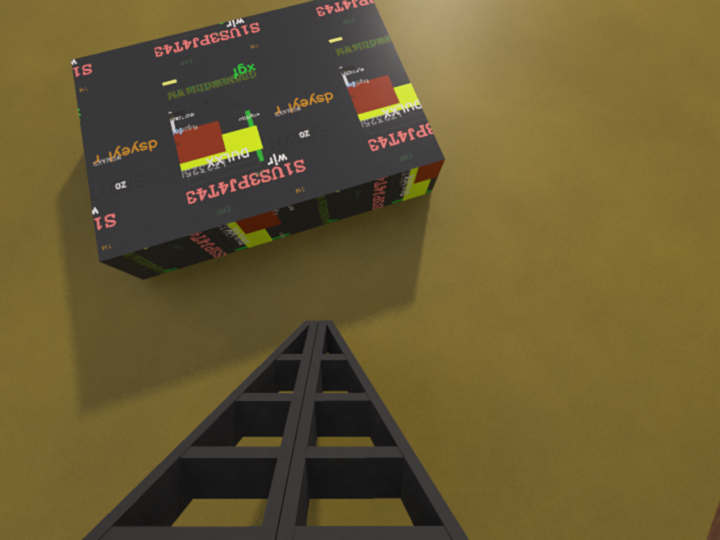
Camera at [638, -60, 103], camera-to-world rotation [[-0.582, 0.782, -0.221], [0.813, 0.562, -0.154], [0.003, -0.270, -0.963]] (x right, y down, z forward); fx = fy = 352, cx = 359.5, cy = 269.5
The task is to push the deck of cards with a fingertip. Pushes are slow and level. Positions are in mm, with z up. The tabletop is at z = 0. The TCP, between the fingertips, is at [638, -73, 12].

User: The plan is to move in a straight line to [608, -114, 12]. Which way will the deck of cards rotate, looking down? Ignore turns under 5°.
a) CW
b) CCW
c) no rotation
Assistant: c

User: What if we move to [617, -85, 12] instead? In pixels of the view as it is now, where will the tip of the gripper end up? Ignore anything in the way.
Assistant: [332, 247]

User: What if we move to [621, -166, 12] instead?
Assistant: [110, 109]
